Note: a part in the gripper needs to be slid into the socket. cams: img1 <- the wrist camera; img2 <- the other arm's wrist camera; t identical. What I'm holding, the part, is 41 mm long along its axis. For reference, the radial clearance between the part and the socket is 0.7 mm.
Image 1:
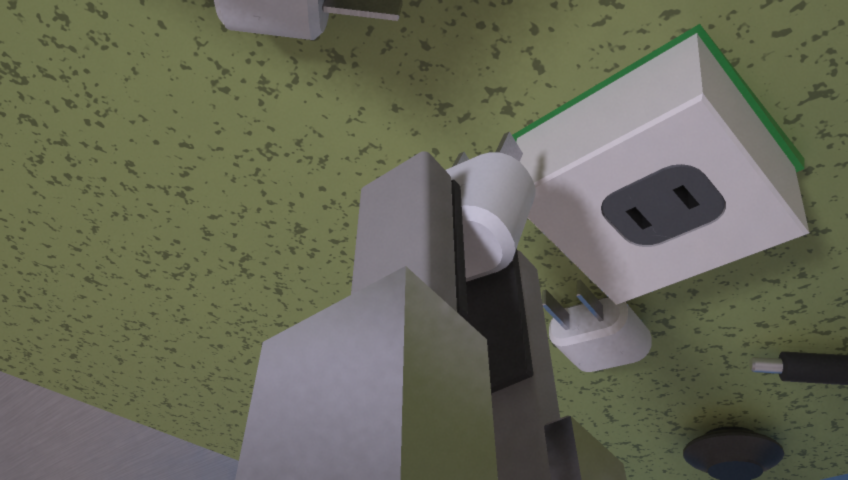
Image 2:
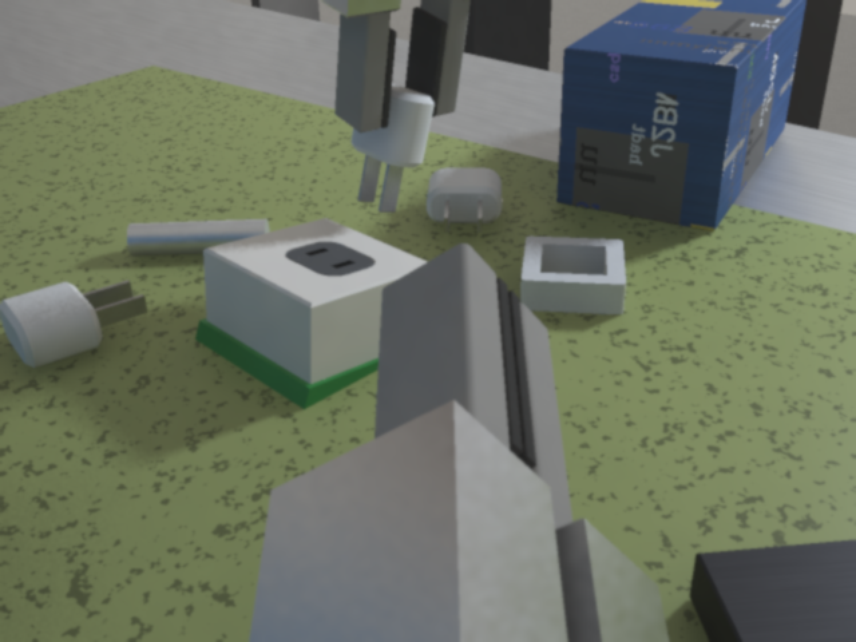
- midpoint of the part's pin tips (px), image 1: (490, 152)
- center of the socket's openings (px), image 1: (662, 208)
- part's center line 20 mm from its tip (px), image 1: (468, 198)
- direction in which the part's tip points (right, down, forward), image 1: [0.31, -0.58, 0.75]
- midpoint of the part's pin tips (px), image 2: (375, 207)
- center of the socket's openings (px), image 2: (329, 258)
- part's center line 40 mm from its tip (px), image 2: (397, 91)
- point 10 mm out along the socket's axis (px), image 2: (330, 227)
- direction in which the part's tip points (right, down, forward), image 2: [-0.20, 0.93, 0.31]
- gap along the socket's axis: 3 mm
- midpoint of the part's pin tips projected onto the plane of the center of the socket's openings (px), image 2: (375, 214)
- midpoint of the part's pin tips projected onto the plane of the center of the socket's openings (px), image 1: (492, 145)
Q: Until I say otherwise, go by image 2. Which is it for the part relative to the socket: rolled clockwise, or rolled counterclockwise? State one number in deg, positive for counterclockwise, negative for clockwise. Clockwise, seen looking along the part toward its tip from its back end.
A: -7.2
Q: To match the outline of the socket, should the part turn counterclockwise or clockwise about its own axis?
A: counterclockwise
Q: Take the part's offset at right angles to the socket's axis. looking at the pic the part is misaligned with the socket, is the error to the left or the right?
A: to the right
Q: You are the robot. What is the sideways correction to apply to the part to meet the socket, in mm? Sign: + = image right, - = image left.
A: -15 mm
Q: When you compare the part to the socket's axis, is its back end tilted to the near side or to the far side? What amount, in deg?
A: far side, 6.3°
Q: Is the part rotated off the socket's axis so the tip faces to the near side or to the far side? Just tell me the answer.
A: near side
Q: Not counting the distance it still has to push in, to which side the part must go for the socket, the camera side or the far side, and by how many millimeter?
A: To the camera side, 42 mm.
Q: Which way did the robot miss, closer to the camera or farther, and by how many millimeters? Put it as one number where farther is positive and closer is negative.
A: +42 mm
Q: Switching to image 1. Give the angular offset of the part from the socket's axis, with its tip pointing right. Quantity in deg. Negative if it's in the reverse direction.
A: 5.9
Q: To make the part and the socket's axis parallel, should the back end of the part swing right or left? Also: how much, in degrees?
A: right, 5.9°
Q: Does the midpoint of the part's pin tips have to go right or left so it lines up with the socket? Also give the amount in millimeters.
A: right, 41 mm
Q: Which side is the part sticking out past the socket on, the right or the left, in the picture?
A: left
